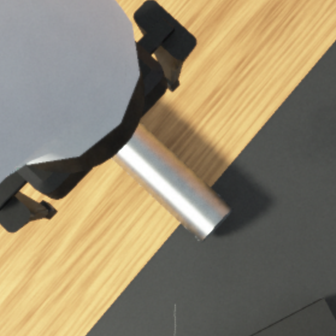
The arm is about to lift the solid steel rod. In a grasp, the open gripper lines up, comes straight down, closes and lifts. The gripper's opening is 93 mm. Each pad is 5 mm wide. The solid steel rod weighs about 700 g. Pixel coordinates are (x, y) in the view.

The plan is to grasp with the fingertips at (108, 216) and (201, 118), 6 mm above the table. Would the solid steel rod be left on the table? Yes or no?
No
